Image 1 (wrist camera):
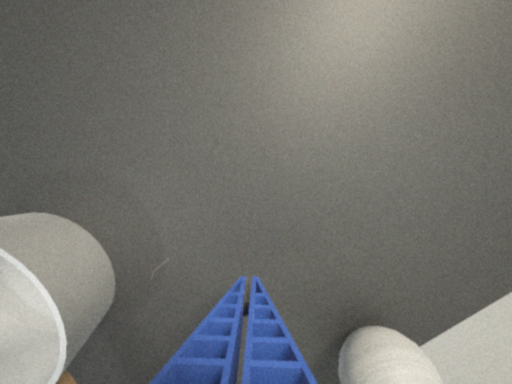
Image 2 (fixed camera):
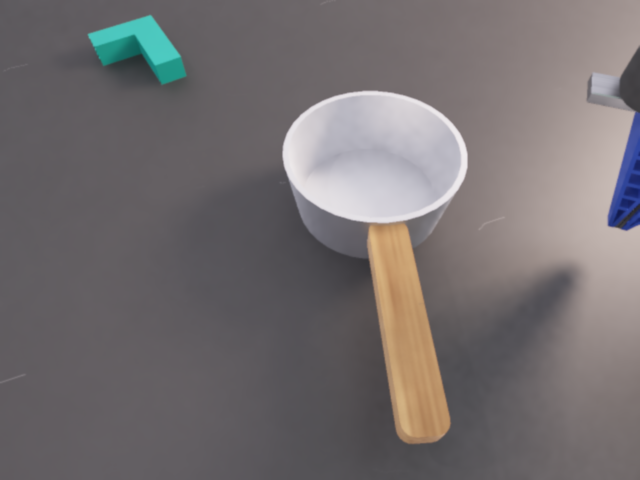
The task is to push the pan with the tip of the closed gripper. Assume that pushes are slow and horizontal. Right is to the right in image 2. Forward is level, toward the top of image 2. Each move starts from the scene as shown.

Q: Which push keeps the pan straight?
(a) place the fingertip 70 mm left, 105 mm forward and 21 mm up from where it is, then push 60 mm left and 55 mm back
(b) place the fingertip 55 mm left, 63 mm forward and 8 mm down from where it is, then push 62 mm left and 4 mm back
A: (a)

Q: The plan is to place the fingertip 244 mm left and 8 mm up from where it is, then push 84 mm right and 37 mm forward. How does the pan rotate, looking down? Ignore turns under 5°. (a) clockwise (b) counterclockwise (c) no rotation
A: a

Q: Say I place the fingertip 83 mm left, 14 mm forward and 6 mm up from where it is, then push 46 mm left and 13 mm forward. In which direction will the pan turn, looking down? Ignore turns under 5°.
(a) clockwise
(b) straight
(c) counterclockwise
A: b
